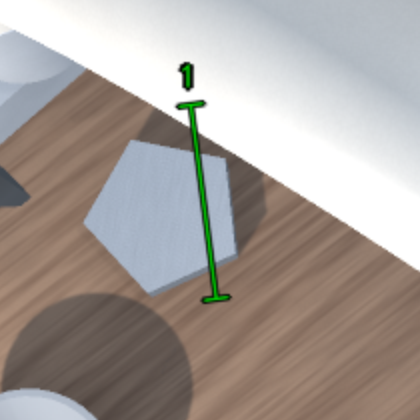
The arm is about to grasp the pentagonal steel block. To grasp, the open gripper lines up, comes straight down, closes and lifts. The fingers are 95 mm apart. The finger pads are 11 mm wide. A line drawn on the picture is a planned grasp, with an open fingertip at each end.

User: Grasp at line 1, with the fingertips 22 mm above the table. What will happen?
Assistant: The fingers miss it, and close on air.
